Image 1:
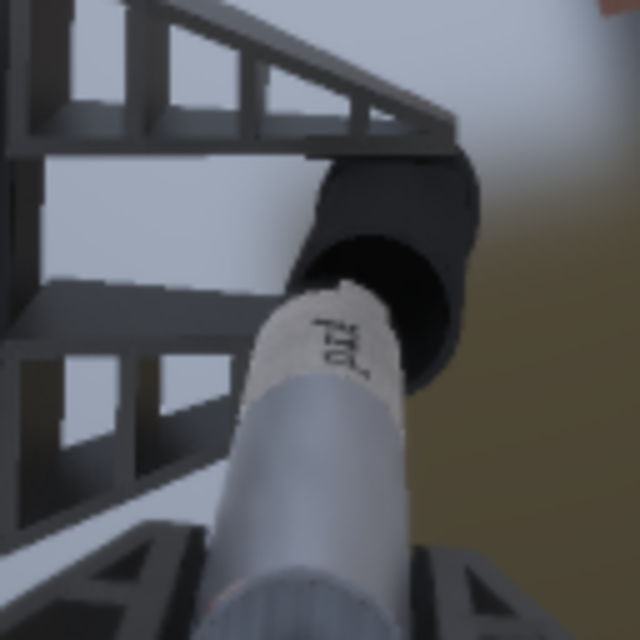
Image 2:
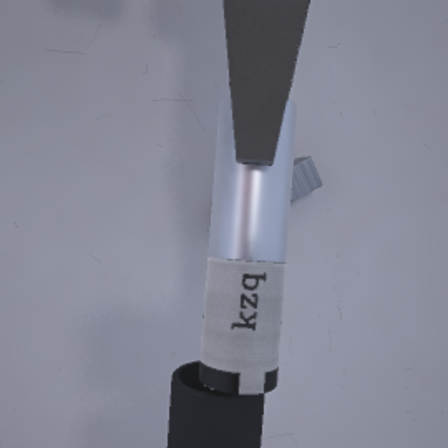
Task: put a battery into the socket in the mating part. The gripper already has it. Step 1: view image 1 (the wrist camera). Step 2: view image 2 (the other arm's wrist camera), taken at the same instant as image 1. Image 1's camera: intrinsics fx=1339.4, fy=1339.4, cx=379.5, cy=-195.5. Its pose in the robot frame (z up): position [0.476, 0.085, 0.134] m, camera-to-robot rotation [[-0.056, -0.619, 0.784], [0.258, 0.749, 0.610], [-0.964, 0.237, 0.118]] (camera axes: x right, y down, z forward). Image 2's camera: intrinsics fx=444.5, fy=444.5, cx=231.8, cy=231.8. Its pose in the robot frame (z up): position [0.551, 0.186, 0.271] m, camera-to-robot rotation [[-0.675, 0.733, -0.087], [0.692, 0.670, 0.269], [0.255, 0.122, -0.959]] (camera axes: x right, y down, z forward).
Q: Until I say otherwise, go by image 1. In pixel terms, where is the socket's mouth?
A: x=371, y=312
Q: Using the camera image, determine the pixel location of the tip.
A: x=328, y=349
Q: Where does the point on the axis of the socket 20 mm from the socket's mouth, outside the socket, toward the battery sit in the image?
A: x=354, y=378
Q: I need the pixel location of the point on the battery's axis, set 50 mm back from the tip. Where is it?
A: x=307, y=575
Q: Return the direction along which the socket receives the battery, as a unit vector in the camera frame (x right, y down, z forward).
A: [0.09, 0.01, 1.00]
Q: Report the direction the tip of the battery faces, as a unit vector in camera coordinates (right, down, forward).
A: [0.00, 0.00, 1.00]
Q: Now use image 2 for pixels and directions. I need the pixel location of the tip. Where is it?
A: x=237, y=382
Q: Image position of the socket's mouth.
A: x=219, y=376
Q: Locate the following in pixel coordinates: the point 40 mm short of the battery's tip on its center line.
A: x=250, y=211
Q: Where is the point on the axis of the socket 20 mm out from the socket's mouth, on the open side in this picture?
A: x=224, y=296
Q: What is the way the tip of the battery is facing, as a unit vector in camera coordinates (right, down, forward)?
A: [-0.07, 1.00, -0.02]
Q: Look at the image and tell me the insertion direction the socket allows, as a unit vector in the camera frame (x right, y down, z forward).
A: [-0.07, 0.99, 0.07]
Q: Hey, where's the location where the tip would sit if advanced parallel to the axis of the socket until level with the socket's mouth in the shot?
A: x=237, y=386
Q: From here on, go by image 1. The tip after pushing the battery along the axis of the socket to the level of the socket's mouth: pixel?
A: x=329, y=345
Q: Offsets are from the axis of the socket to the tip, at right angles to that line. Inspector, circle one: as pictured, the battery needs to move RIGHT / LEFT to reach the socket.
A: Right
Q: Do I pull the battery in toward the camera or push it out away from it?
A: Pull it in toward the camera, 5.7 mm.
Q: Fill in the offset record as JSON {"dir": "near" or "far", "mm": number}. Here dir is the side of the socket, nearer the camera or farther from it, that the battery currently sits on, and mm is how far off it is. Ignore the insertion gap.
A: {"dir": "far", "mm": 5.7}
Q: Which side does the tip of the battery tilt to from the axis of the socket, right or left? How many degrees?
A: Left, 5 degrees
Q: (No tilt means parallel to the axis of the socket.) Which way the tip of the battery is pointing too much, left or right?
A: It points too much to the left.
